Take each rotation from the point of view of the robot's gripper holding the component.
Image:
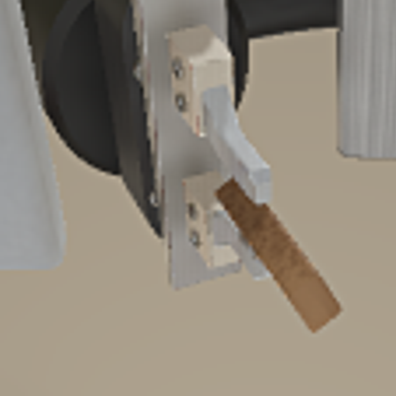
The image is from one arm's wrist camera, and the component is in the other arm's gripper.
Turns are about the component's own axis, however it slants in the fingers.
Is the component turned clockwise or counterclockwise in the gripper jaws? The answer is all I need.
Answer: Clockwise
